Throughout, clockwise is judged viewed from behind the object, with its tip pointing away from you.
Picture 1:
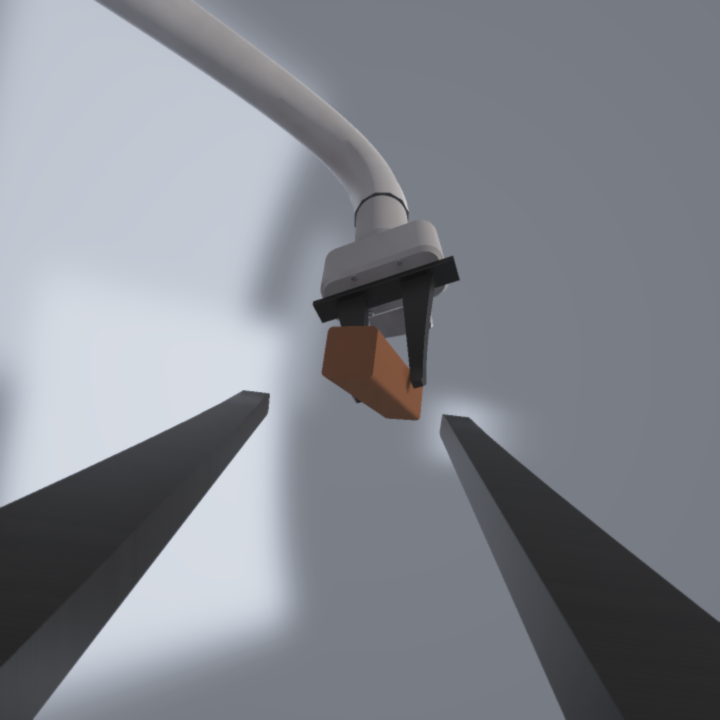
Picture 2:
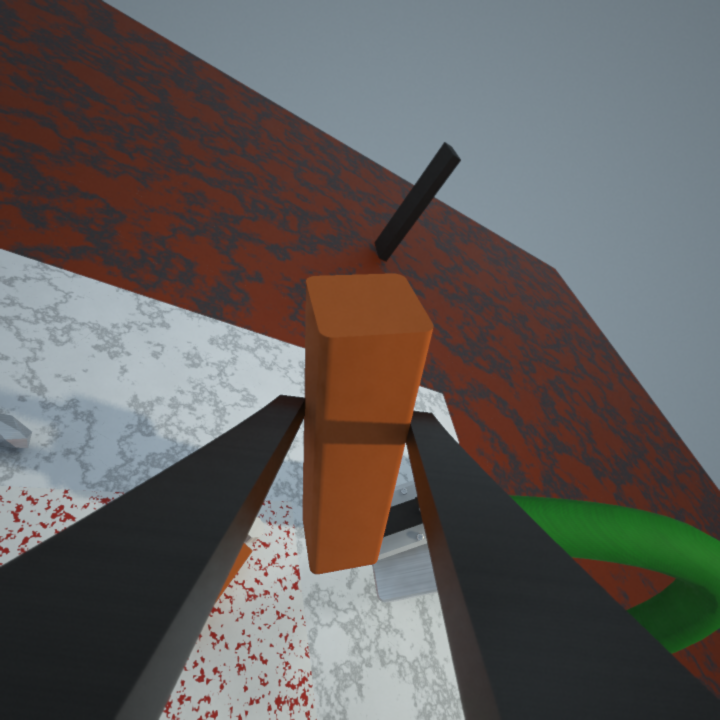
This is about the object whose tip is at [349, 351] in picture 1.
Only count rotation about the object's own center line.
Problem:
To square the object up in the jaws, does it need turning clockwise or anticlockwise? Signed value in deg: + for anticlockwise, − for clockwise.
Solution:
-17.3
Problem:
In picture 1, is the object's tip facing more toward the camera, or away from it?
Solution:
toward
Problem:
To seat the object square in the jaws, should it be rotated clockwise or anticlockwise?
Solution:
clockwise
